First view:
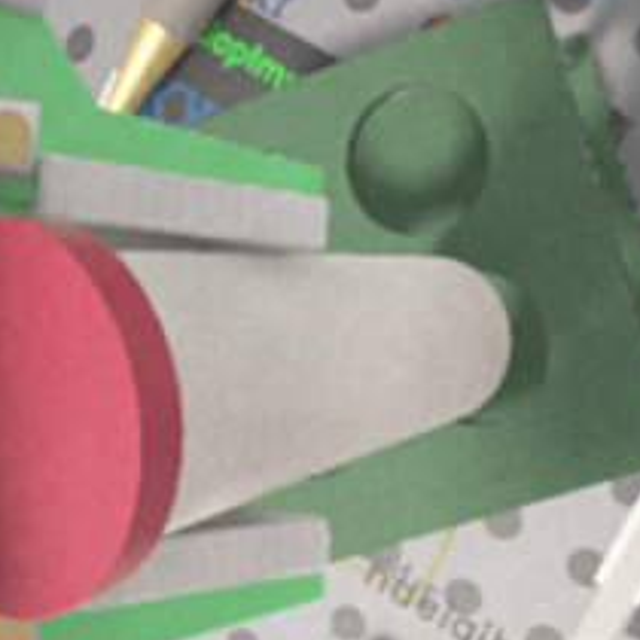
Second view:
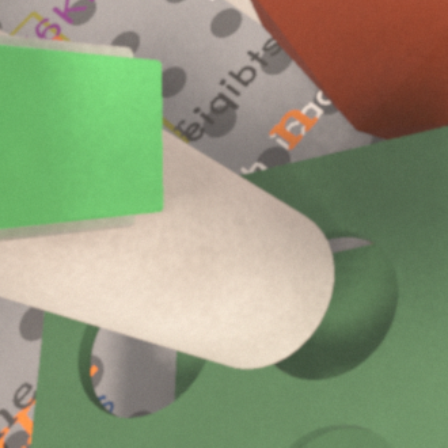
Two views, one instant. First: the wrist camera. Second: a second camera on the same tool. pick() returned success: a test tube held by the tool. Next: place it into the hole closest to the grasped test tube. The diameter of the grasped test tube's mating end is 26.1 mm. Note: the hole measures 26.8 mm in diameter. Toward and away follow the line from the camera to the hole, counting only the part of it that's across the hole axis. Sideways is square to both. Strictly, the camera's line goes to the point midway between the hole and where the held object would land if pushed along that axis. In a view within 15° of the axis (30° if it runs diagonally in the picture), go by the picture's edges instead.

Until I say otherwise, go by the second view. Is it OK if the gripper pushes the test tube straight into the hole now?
Not yet. Tilt the test tube's tail end 5 degrees toward the top of the picture, pivoting on its tip. Move the test tube 0.0035 m toward the top of the picture and 0.0022 m nearer to the camera. Then slide it straight in.
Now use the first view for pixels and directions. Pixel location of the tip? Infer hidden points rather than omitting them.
(435, 339)
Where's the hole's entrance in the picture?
(474, 349)
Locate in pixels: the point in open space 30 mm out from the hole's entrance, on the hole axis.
(422, 372)
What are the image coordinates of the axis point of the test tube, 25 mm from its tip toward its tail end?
(372, 350)
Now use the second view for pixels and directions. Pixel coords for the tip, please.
(263, 287)
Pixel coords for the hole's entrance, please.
(325, 302)
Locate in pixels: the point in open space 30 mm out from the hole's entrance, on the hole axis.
(241, 245)
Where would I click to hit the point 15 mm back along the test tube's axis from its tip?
(209, 263)
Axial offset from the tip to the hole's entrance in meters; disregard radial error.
0.0155 m
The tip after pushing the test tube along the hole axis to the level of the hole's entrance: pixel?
(305, 313)
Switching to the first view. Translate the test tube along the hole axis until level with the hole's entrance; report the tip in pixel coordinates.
(461, 329)
